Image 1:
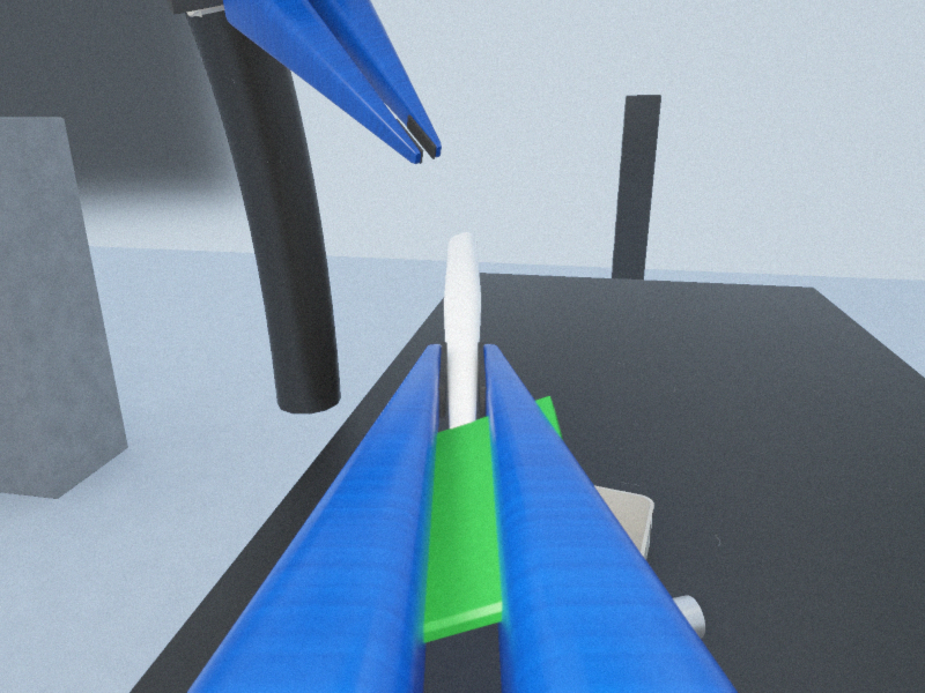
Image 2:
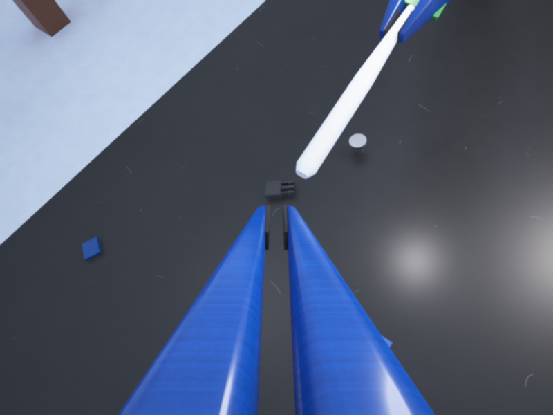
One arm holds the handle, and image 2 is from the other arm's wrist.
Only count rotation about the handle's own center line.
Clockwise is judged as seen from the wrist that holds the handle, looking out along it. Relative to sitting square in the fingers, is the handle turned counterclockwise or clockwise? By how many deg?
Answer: 21° counterclockwise
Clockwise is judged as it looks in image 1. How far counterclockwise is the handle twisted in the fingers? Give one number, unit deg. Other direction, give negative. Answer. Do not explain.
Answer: 21
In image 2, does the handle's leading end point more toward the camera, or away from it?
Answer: toward
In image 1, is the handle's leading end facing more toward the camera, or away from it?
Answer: away
